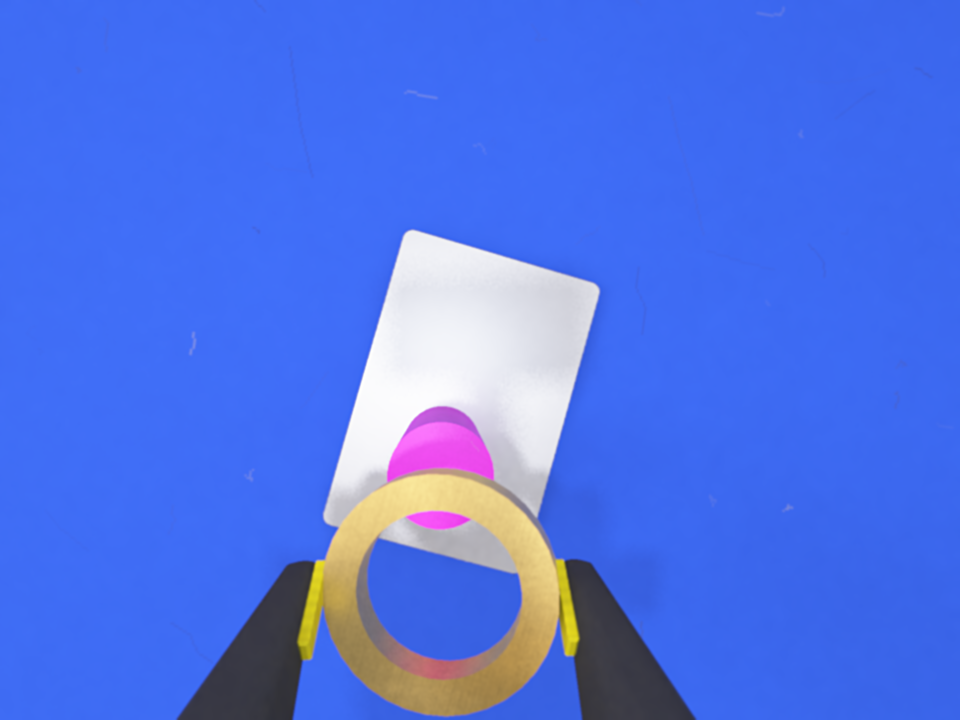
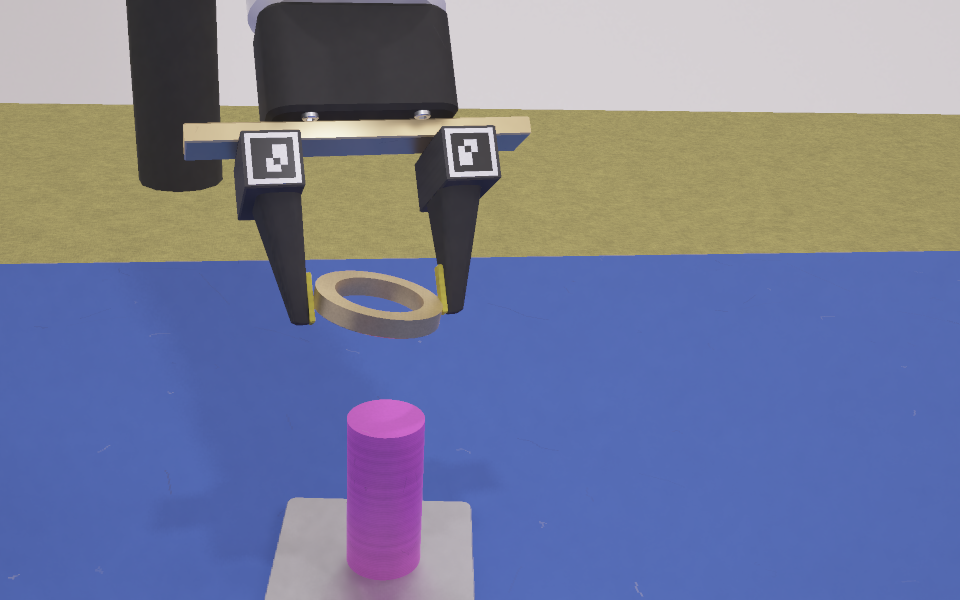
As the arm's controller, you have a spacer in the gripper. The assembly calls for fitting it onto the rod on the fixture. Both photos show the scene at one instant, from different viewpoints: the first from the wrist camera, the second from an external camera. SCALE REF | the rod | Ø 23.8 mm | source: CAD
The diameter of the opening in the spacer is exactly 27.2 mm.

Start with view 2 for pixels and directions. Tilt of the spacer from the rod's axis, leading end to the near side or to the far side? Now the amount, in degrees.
Near side, 3°
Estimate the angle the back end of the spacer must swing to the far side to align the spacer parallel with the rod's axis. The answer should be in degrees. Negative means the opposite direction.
-3
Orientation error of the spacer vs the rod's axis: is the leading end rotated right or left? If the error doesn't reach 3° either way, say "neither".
Left
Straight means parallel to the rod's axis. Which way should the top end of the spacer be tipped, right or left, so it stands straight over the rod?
It should be tipped left.
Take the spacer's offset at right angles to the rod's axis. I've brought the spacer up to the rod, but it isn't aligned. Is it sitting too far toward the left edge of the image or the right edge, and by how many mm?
The left edge, 3.6 mm
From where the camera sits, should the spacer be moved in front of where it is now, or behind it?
in front
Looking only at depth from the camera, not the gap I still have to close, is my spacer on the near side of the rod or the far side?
It's on the far side.
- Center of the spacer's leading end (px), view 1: (444, 581)
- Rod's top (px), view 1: (440, 475)
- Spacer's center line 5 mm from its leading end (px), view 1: (438, 592)
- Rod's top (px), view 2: (386, 418)
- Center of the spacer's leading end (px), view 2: (376, 312)
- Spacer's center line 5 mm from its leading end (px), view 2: (379, 297)
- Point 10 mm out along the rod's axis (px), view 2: (386, 389)
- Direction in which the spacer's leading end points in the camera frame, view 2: [-0.22, 0.92, 0.32]
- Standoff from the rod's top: 29.9 mm
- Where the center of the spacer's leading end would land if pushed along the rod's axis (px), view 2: (374, 399)
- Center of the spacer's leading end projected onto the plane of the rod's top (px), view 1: (444, 531)
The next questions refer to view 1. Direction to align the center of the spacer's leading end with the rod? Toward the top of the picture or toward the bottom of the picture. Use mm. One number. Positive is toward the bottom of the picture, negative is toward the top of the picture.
-12.3
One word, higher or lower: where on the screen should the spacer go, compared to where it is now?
higher
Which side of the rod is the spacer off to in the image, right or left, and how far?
Right, 0.8 mm
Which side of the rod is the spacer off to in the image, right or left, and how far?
Right, 0.8 mm
